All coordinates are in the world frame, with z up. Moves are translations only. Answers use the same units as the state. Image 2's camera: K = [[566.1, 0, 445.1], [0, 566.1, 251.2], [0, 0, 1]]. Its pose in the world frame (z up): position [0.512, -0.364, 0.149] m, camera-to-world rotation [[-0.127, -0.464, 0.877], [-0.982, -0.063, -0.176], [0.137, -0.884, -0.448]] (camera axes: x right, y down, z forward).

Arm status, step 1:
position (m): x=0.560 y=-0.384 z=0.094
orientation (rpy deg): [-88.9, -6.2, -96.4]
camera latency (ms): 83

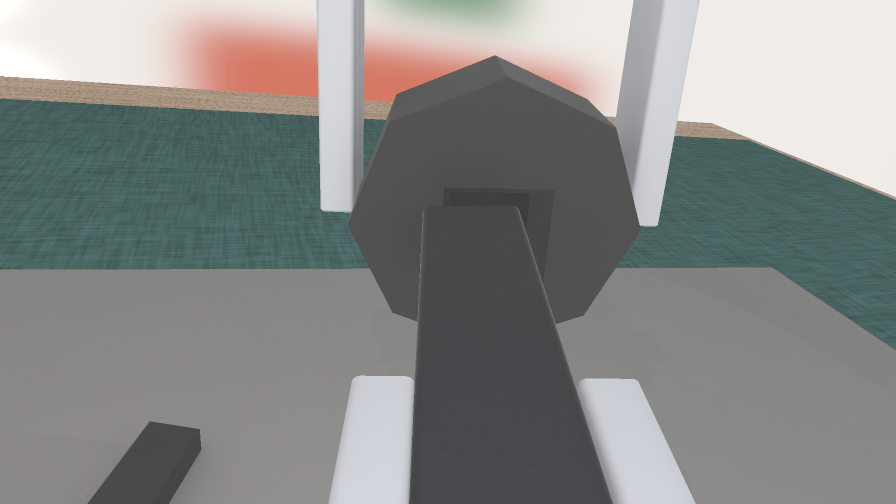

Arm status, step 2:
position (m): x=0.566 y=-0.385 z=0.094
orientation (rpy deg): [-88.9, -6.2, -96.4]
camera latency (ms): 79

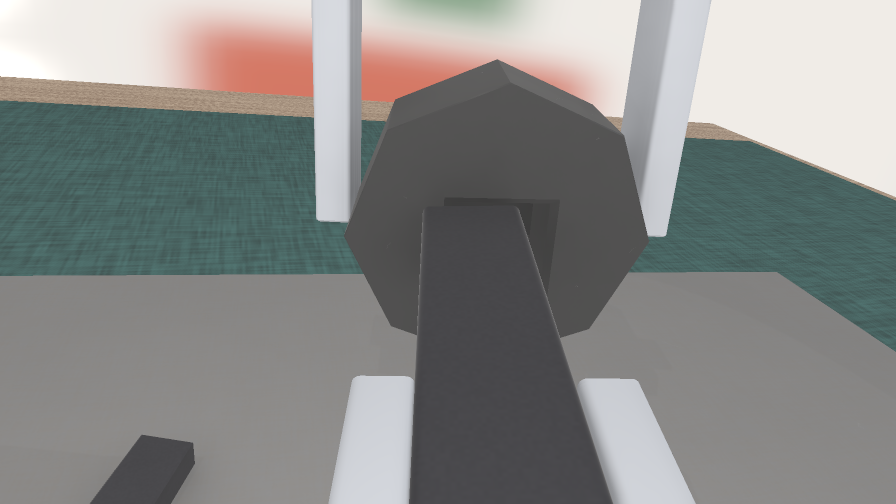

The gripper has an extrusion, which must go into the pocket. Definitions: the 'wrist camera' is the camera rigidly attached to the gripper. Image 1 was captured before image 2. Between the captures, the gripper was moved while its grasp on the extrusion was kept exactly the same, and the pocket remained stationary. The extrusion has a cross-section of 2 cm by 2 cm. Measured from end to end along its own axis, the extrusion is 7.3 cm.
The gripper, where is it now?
x=0.566 y=-0.385 z=0.094
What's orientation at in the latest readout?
[-88.9, -6.2, -96.4]
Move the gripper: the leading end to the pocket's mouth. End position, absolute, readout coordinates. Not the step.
x=0.566 y=-0.391 z=0.094
